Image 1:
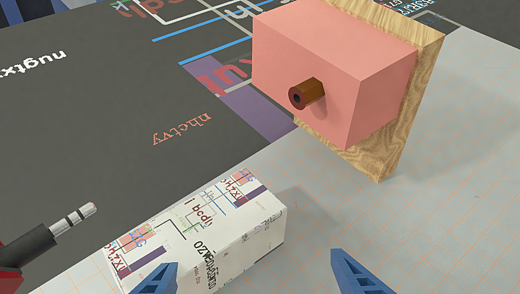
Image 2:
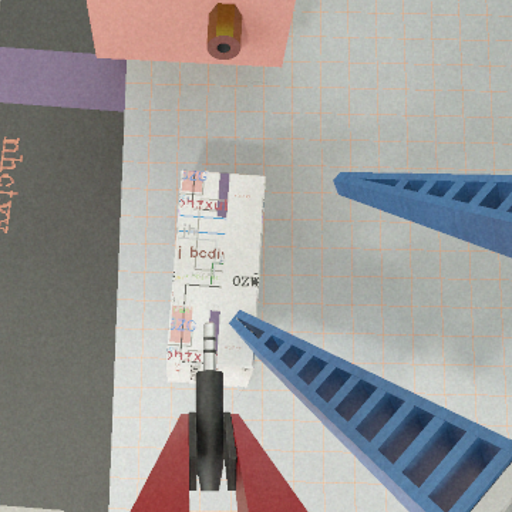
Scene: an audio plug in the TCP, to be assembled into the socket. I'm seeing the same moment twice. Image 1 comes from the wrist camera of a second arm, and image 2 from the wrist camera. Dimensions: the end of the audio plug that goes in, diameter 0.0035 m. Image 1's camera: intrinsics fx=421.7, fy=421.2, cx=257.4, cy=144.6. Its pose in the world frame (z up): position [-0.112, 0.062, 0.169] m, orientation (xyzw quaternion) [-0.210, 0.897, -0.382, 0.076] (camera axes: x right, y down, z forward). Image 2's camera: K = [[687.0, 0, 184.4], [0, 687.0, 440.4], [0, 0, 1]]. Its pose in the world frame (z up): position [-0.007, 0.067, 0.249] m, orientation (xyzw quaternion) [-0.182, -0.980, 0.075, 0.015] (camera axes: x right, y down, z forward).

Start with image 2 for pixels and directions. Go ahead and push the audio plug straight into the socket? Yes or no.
No. Swing the audio plug's tail end 3 degrees left and 4 degrees closer to the camera, pivoting on its tip. Then push it straight in.
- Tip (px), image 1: [94, 205]
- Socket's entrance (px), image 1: [296, 98]
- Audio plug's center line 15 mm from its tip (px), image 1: [46, 235]
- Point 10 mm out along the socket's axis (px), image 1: [278, 108]
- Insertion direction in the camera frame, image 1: [0.77, -0.43, 0.47]
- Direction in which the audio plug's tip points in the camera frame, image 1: [0.73, -0.51, 0.46]
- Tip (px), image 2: [209, 323]
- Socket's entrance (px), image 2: [223, 47]
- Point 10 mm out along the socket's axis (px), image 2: [222, 78]
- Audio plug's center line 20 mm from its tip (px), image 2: [209, 394]
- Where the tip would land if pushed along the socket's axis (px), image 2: [223, 48]
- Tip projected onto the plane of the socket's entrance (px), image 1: [296, 98]
